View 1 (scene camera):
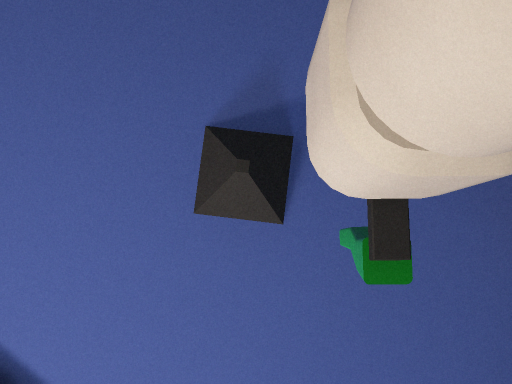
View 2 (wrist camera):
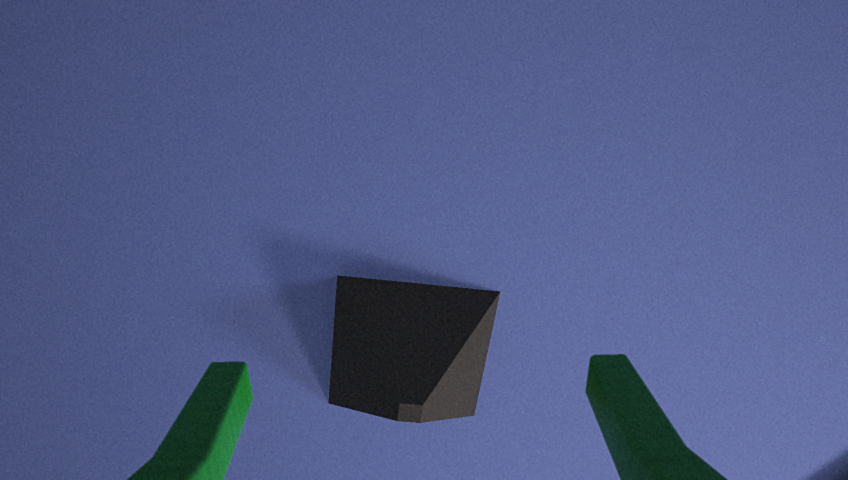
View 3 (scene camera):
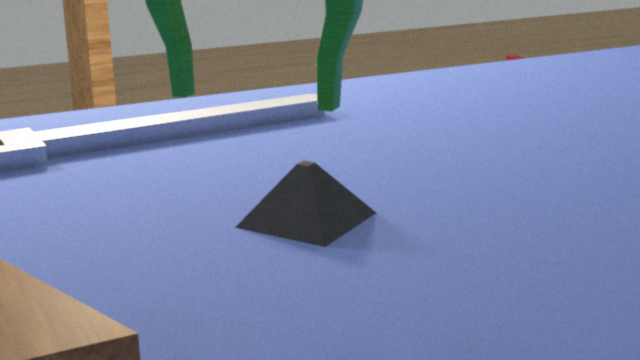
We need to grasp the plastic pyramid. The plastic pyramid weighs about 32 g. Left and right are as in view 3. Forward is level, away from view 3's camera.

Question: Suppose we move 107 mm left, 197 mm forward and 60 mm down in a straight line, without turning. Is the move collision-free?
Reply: Yes
